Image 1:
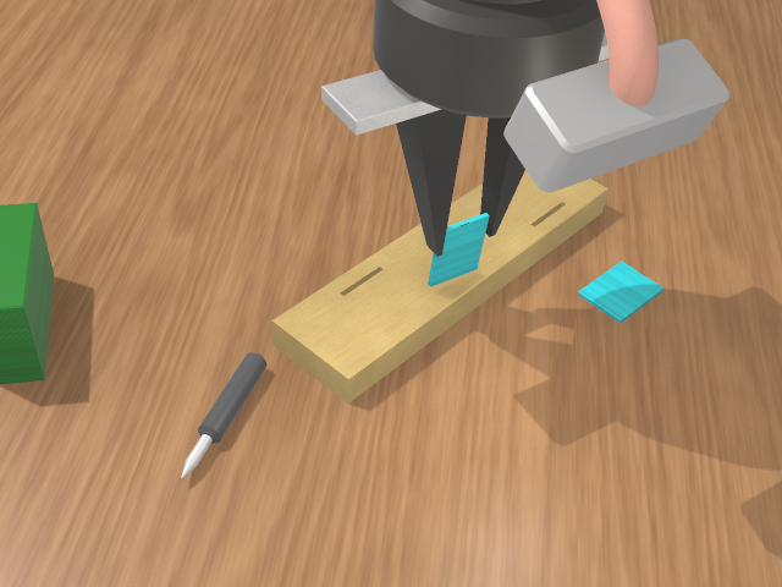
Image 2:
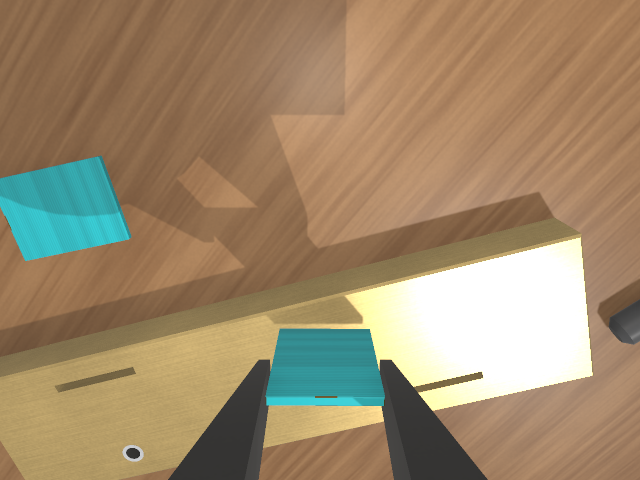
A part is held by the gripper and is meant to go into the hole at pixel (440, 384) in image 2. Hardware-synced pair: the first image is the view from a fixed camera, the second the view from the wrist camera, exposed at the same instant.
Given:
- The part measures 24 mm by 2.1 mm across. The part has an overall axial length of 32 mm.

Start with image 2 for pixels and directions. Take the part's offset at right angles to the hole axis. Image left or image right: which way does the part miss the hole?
Image left

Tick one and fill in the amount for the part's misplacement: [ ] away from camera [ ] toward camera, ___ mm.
Toward camera, 26.5 mm

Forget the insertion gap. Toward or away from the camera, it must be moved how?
Away from the camera

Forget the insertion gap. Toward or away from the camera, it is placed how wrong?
Too much toward the camera

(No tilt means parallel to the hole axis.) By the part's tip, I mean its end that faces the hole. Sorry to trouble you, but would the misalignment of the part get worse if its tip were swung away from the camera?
Yes

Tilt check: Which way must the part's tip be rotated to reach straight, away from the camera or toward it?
The tip must be rotated 4.7° toward the camera.

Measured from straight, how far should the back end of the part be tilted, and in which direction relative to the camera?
4.7°, away from the camera

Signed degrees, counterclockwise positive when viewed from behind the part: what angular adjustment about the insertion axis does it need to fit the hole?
+15.3

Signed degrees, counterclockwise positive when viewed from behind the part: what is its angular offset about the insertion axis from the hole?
-15.3
